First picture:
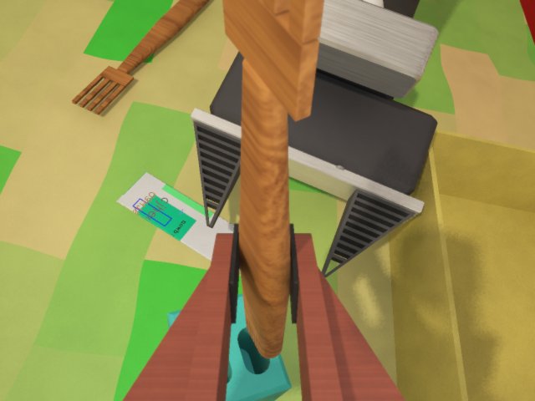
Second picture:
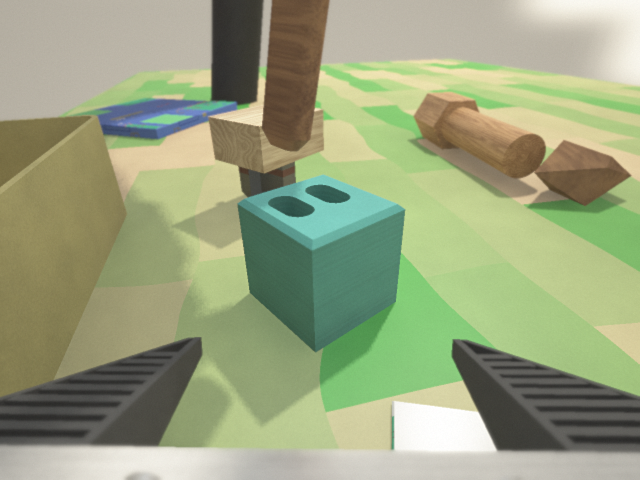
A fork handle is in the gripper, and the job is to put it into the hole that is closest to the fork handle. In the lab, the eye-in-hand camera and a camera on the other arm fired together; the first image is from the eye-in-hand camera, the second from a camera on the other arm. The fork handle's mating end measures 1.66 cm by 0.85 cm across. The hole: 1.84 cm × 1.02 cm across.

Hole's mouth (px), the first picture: [253, 349]
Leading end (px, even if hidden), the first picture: [264, 338]
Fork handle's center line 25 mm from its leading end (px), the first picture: [264, 314]
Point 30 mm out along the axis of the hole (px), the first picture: [267, 327]
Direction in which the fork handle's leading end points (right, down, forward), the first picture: [0.00, 0.55, 0.83]
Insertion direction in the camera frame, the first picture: [-0.17, 0.53, 0.83]
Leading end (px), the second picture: [284, 146]
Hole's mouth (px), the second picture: [290, 205]
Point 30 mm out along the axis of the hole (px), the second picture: [284, 108]
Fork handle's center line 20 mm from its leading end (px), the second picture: [292, 73]
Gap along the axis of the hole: 19.0 mm
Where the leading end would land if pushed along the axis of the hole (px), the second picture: [288, 205]
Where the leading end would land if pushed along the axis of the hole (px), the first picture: [255, 351]
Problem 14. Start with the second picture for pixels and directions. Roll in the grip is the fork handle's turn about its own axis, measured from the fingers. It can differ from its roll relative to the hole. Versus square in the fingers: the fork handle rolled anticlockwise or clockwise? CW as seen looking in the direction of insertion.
Anticlockwise
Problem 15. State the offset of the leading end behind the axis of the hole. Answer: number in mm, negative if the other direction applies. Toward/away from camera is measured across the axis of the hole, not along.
0.4
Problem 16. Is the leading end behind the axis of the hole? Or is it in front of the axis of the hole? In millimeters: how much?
0.4 mm behind
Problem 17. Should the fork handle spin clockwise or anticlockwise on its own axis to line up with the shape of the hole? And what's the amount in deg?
9° clockwise
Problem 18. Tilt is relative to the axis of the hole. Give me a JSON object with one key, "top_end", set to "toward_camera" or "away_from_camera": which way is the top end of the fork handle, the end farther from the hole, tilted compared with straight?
{"top_end": "away_from_camera"}
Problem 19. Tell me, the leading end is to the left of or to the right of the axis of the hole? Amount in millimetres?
0.8 mm left
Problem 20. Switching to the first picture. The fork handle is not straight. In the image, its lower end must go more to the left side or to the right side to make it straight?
left
